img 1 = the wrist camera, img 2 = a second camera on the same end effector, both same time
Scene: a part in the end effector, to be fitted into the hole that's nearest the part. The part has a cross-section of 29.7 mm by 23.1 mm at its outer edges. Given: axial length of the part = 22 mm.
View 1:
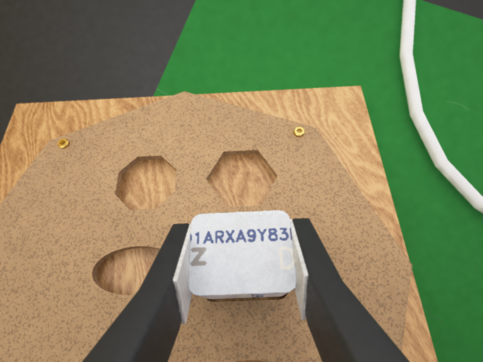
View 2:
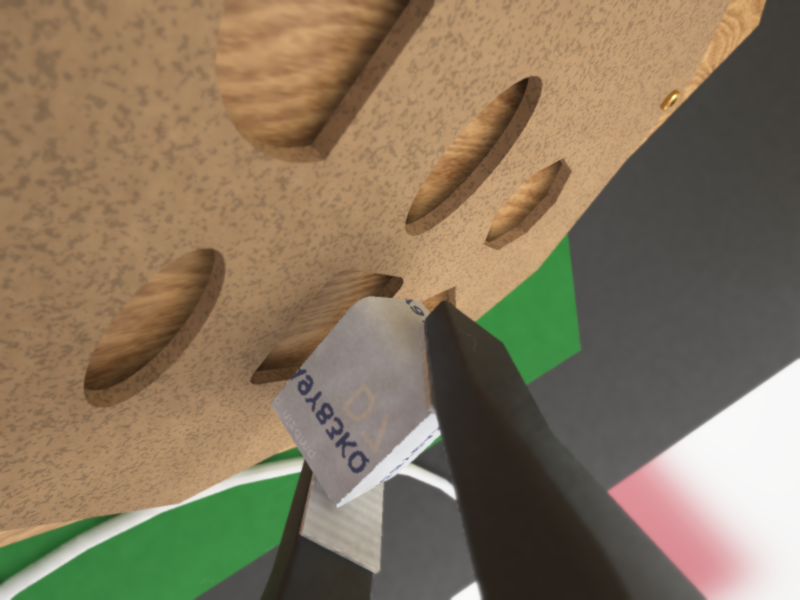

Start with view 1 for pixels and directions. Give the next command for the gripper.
It's lined up and straight, so slide it straight in.

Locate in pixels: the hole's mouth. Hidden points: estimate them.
(245, 265)

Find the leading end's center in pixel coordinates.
(243, 262)

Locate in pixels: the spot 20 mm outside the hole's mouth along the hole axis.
(243, 255)

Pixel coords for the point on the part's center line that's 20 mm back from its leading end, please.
(241, 251)

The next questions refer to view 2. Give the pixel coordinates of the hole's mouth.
(330, 329)

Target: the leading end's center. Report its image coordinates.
(349, 351)

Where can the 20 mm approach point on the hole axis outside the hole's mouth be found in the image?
(389, 408)

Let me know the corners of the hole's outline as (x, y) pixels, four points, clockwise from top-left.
(338, 267), (409, 278), (325, 373), (242, 386)

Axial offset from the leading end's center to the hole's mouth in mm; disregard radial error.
6.2 mm

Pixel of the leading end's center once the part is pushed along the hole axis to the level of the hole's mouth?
(331, 328)

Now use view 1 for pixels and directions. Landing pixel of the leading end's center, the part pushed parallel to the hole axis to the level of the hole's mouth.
(244, 265)

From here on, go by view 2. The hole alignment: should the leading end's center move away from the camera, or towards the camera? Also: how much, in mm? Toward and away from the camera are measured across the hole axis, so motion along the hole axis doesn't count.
away, 0.1 mm

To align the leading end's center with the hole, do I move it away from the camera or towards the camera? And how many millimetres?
away, 0.1 mm
